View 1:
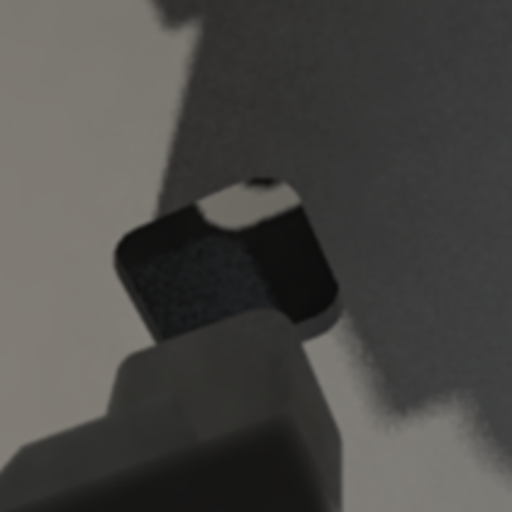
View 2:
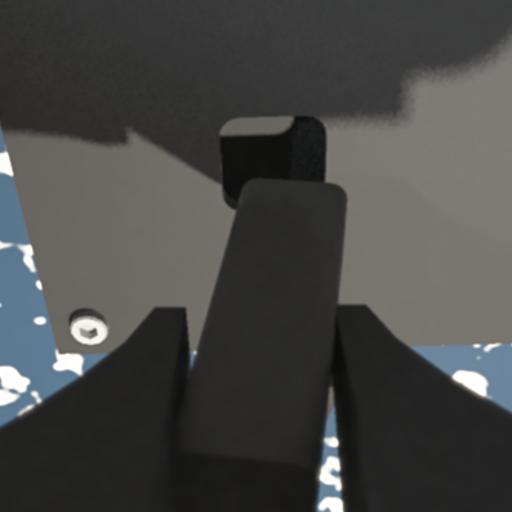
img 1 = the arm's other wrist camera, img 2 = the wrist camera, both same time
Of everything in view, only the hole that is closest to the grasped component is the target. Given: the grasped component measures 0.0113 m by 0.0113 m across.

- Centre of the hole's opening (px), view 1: (229, 283)
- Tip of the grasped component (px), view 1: (229, 410)
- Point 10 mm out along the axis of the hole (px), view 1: (238, 372)
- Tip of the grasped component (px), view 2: (293, 224)
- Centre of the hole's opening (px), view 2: (273, 165)
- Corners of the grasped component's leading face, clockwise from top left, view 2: (241, 177), (348, 183), (342, 268), (244, 260)
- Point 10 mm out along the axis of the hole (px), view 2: (275, 210)
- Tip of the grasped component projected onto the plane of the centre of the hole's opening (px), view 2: (289, 176)
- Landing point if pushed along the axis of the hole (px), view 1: (221, 315)
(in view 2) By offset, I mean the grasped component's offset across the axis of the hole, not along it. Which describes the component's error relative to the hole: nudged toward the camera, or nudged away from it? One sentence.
It's nudged away from the camera.
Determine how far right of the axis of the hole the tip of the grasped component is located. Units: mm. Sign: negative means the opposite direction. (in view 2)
2
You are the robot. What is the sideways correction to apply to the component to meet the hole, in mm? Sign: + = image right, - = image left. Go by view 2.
-2 mm
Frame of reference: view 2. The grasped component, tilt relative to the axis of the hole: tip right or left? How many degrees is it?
8.8° right
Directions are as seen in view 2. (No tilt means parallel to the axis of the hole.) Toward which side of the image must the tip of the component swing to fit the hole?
Left
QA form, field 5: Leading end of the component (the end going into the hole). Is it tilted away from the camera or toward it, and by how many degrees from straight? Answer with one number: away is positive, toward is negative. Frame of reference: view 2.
-2.6°
